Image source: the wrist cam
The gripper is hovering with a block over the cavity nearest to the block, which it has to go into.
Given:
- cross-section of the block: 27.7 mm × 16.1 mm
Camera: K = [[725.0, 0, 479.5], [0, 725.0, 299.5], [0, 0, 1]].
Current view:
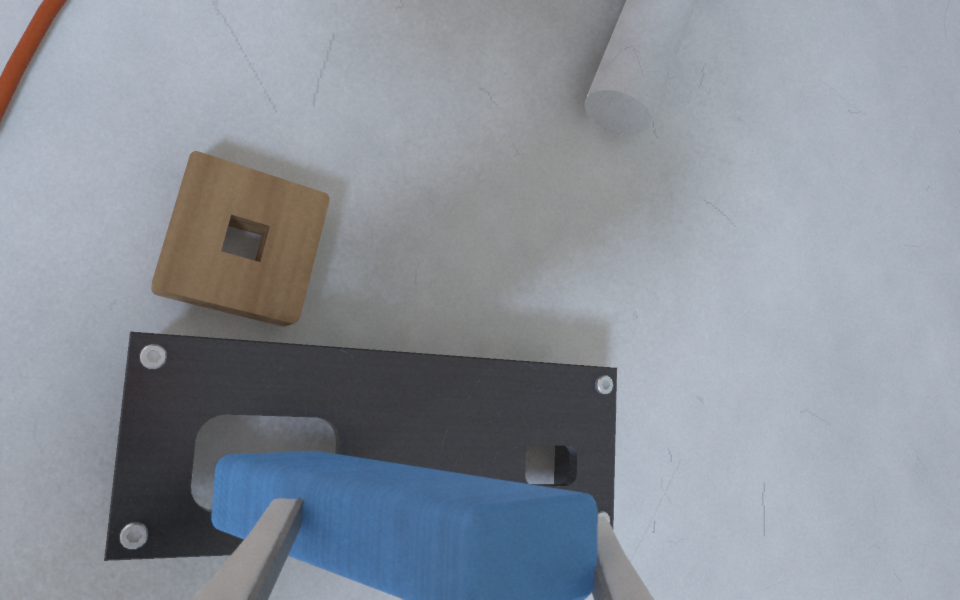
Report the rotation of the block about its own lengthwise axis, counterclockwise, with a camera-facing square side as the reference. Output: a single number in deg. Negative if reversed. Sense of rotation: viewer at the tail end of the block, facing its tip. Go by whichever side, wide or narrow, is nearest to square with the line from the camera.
16

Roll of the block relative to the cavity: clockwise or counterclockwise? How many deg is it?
Counterclockwise, 1°

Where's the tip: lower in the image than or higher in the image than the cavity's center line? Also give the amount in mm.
Lower, 4.1 mm

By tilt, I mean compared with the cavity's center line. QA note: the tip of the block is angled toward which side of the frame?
Left

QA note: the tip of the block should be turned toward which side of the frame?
Right
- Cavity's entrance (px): (268, 463)
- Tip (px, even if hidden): (271, 488)
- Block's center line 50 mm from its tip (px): (406, 522)
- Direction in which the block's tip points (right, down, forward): [-0.69, 0.07, 0.72]
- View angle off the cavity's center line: 11°
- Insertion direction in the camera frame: [-0.42, 0.10, 0.90]
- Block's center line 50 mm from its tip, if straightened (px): (321, 528)
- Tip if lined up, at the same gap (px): (277, 469)
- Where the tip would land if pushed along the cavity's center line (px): (262, 481)
